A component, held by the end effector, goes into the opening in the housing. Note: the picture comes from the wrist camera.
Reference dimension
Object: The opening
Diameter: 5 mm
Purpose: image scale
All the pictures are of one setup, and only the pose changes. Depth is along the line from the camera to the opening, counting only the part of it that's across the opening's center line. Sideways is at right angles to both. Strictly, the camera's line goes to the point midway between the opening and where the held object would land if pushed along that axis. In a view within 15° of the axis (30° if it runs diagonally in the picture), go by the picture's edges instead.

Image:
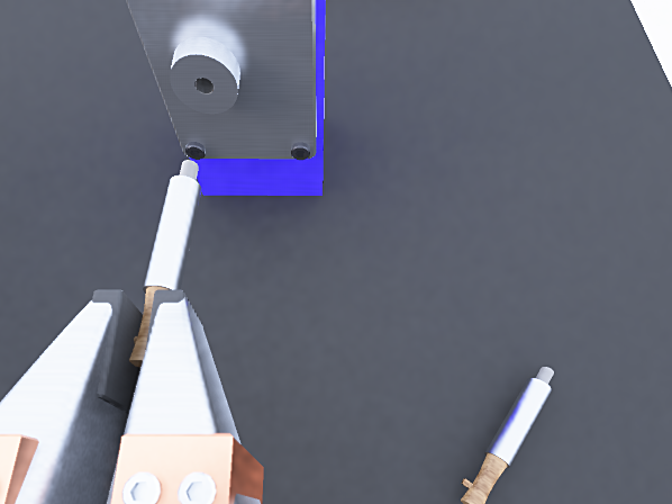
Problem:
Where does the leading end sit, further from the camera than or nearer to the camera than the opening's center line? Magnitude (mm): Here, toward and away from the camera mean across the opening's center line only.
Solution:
further, 3.7 mm

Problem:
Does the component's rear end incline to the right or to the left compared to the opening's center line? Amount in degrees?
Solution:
left, 3 degrees
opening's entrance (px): (204,86)
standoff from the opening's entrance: 25.9 mm

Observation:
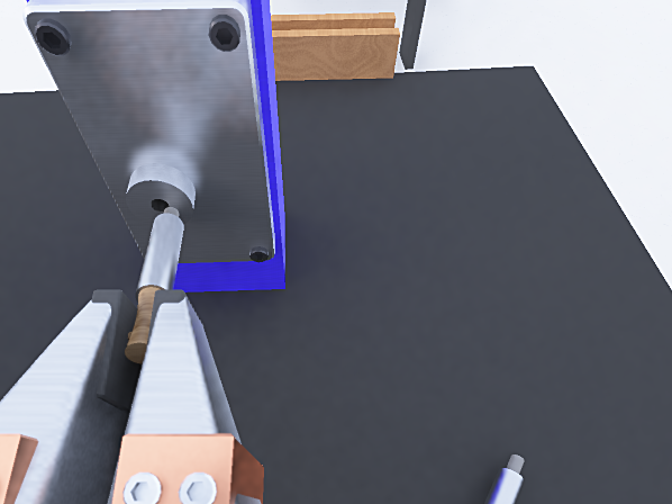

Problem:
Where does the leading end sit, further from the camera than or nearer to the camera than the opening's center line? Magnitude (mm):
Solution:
further, 1.1 mm

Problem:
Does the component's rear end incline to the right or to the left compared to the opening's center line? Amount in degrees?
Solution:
left, 2 degrees
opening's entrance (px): (160,205)
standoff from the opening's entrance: 0.7 mm

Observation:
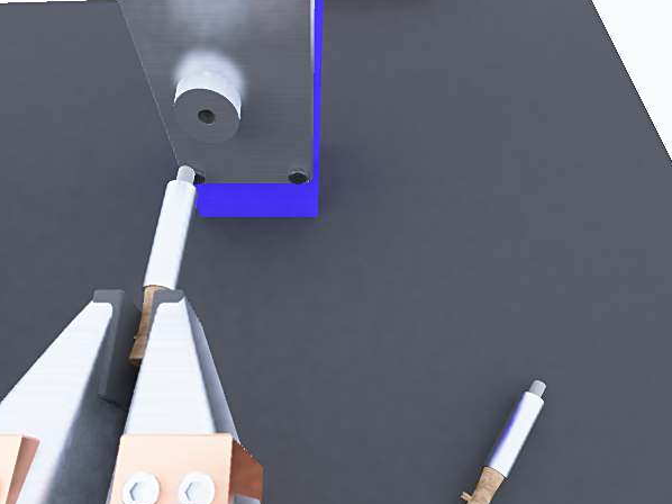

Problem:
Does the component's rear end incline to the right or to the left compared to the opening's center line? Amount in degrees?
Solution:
left, 3 degrees
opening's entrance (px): (206,117)
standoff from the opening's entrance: 21.4 mm

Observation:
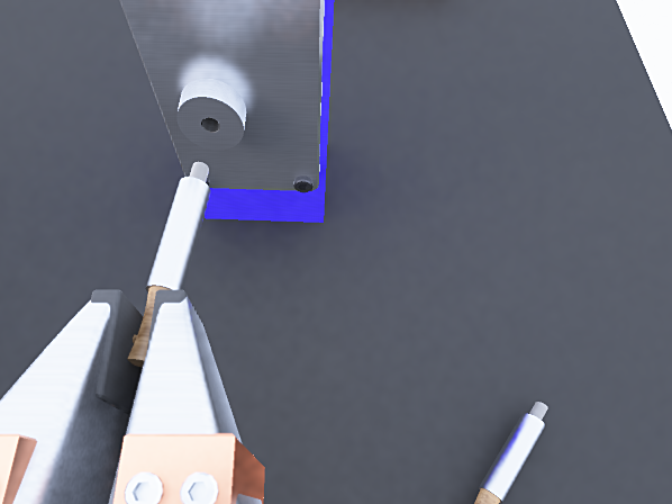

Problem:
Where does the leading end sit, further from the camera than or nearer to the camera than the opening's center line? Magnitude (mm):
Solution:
nearer, 1.6 mm

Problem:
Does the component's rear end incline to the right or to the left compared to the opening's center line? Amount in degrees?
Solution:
left, 5 degrees
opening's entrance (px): (210,125)
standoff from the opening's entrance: 17.1 mm

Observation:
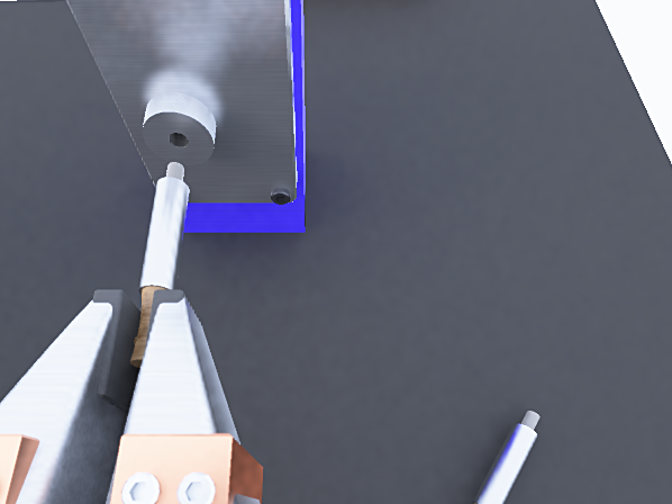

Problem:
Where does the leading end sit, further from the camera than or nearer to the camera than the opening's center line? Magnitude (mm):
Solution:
further, 1.4 mm

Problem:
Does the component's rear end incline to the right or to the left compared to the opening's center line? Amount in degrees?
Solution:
0 degrees
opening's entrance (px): (178,140)
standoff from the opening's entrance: 8.3 mm

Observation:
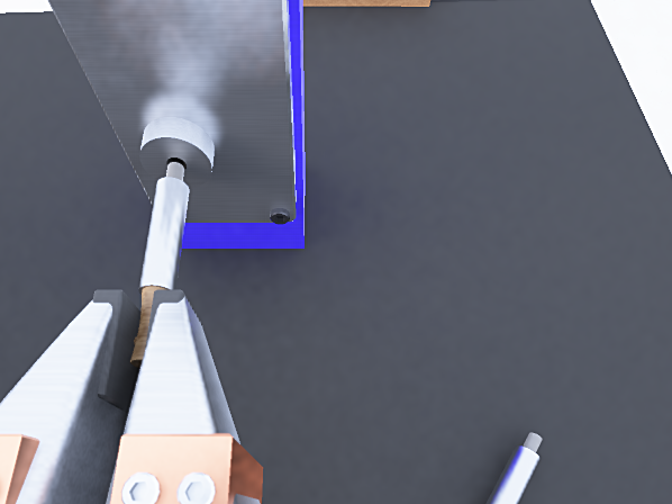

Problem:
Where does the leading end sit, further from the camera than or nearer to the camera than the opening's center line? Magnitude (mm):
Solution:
0.0 mm

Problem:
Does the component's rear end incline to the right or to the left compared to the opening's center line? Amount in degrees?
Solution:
0 degrees
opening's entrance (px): (176,164)
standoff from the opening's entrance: 1.0 mm

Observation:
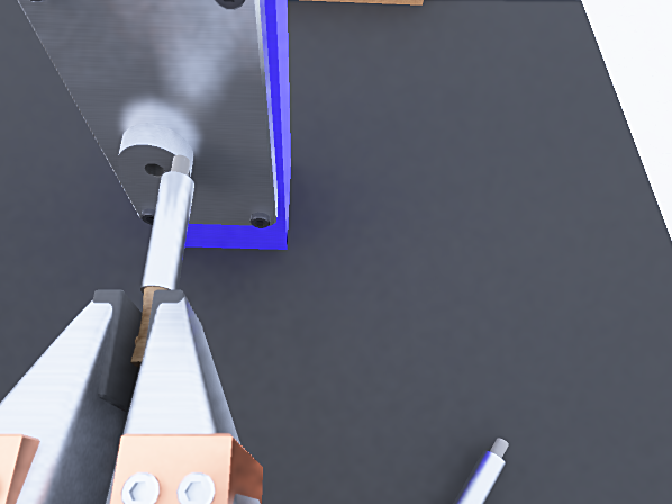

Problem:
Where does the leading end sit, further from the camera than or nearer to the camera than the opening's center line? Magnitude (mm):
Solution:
nearer, 7.4 mm

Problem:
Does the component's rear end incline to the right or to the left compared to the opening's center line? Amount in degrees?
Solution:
left, 1 degree
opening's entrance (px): (154,170)
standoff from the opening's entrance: 0.2 mm

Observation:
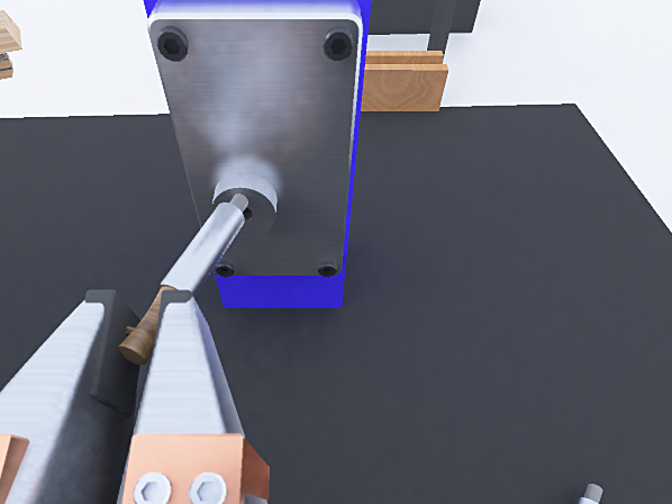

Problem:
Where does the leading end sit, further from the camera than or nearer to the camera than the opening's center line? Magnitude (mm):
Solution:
nearer, 5.8 mm

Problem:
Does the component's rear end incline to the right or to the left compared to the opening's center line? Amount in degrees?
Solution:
left, 20 degrees
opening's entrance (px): (243,214)
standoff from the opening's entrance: 0.9 mm
